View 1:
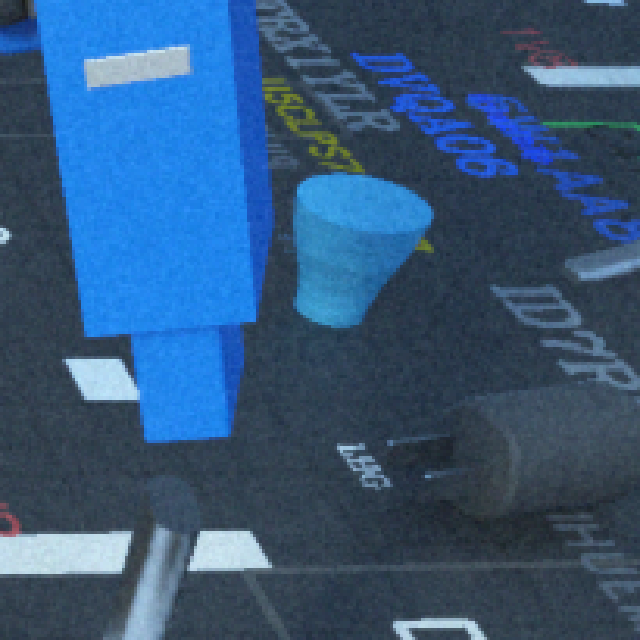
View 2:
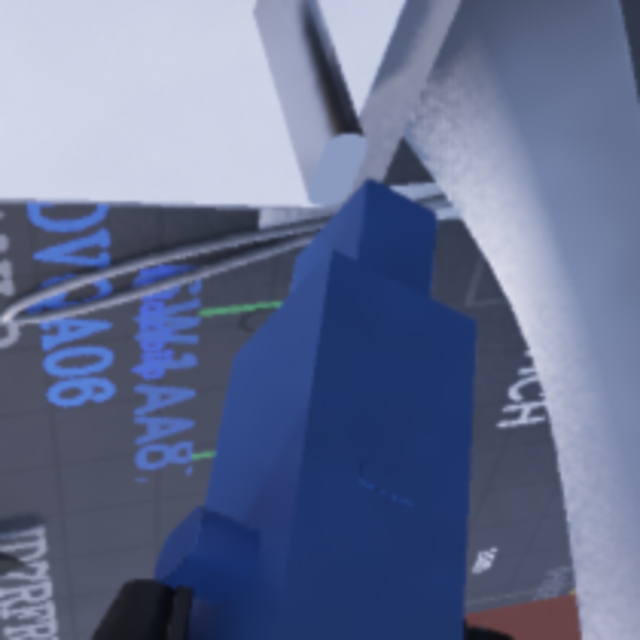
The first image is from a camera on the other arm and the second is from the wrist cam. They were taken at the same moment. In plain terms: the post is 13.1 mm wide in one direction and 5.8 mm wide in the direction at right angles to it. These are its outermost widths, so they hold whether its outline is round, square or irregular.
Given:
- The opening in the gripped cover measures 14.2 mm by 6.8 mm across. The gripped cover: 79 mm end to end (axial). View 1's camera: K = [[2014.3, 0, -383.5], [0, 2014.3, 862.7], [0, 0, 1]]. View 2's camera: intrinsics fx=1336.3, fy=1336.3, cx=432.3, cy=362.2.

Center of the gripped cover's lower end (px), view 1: x=195, y=400
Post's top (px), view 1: x=173, y=503
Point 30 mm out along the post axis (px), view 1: x=238, y=279
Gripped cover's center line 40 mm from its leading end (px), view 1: x=158, y=80
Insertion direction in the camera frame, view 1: [-0.06, 0.73, 0.68]
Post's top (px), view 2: x=336, y=171
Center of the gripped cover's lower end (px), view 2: x=365, y=236
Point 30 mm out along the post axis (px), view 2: x=397, y=363
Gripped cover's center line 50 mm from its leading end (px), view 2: x=319, y=605
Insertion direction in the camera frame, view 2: [-0.27, -0.81, 0.53]
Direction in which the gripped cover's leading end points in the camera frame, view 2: [0.05, -0.76, 0.64]
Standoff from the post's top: 13.0 mm
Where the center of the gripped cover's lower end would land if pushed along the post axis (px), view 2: x=340, y=157
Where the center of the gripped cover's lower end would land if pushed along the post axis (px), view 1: x=168, y=493
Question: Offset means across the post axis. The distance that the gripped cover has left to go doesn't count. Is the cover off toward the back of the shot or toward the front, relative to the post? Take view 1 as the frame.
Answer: Toward the back
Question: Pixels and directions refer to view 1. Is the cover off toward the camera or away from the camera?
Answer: away from the camera
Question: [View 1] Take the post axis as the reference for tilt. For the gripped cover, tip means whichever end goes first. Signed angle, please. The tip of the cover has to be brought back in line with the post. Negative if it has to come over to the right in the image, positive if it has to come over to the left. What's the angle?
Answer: 19.0°
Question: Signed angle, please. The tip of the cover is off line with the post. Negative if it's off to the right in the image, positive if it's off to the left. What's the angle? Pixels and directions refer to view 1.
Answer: -19.0°
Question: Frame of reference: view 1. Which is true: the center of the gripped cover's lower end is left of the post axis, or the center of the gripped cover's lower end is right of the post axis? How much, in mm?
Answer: Left, 0.9 mm
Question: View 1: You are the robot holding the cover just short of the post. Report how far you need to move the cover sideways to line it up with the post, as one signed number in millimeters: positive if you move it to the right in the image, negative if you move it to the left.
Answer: +0.9 mm
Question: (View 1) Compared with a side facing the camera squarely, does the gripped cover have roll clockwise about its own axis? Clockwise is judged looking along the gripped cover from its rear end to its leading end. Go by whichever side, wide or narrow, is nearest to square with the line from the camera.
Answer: Yes
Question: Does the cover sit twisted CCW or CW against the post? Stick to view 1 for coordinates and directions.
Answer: It sits twisted 14.9° CW.
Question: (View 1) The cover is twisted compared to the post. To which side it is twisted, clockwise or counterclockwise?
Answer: Clockwise
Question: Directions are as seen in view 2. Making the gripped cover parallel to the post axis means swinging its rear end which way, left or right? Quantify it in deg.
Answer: Right, 17.2°
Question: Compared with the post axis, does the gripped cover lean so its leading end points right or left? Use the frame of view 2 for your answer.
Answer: Right
